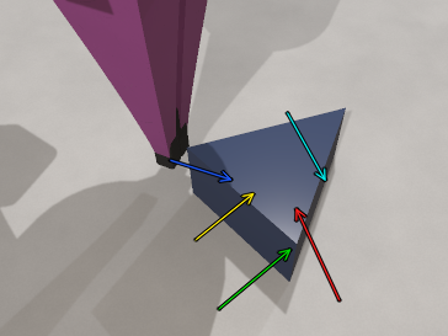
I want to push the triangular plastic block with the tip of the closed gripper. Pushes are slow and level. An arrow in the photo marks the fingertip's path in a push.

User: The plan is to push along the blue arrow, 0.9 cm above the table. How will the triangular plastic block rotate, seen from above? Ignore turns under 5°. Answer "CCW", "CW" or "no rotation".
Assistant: CCW
